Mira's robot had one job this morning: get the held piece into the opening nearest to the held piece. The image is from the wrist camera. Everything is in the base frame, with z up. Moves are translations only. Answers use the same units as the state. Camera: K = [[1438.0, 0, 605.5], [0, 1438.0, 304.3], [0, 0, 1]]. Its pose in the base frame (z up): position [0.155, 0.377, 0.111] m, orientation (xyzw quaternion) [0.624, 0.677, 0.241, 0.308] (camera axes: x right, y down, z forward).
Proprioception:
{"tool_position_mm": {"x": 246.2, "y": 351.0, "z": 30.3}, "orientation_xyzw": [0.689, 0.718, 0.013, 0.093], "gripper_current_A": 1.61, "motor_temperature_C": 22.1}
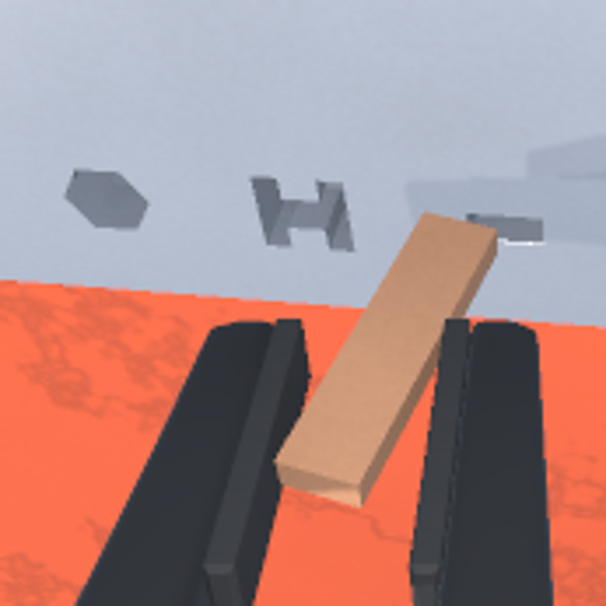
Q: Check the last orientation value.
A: [0.689, 0.718, 0.013, 0.093]

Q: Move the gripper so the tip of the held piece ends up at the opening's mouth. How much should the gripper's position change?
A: {"x": 5.4, "y": 2.9, "z": -6.7}
